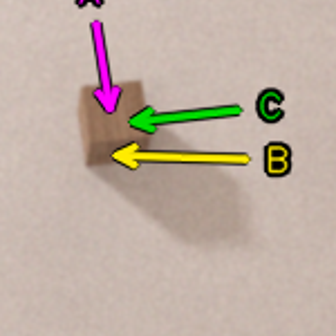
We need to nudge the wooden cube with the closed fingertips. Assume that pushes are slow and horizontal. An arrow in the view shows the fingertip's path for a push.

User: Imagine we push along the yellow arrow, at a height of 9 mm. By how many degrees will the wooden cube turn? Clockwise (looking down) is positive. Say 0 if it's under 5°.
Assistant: 29

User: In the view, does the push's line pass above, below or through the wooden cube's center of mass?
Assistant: Below it

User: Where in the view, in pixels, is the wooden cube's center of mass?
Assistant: [113, 123]

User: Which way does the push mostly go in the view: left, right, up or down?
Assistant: left

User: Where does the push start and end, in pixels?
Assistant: From [245, 159] to [116, 155]
